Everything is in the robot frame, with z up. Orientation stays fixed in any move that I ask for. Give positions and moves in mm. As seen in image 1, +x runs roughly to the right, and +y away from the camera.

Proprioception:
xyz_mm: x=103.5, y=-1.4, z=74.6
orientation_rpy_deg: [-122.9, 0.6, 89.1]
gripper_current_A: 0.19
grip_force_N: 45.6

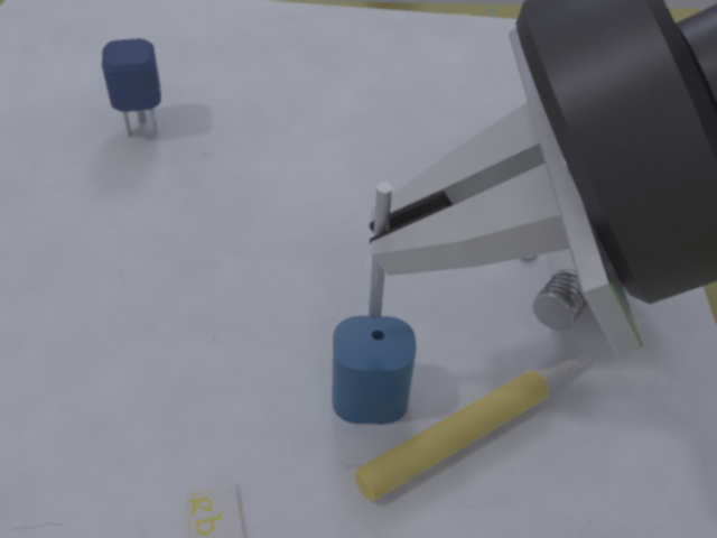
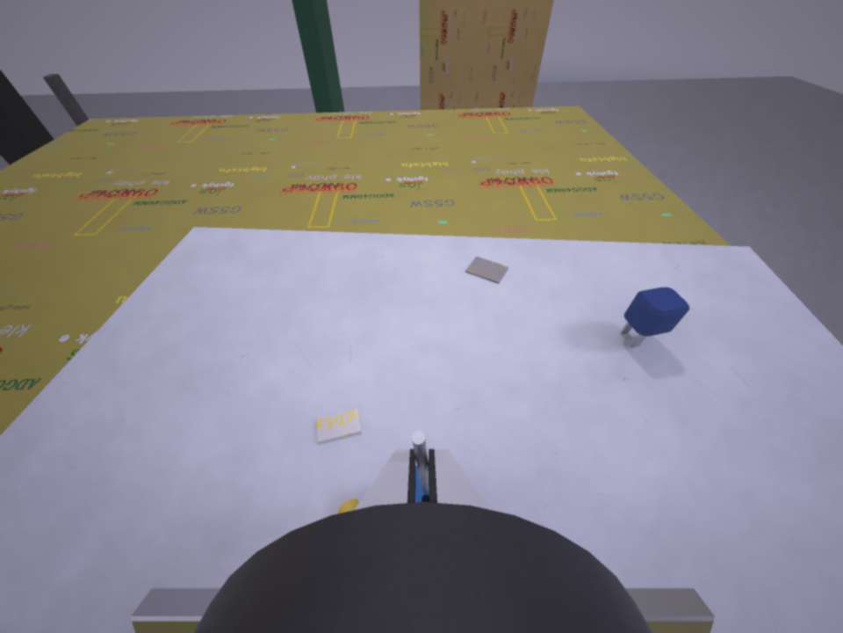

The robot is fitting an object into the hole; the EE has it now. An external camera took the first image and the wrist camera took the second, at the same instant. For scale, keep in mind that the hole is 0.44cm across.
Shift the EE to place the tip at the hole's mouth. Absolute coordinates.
x=105.1, y=-1.8, z=64.2
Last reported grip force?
45.6 N
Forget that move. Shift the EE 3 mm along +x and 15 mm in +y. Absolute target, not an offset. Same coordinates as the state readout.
x=106.5, y=13.6, z=74.6
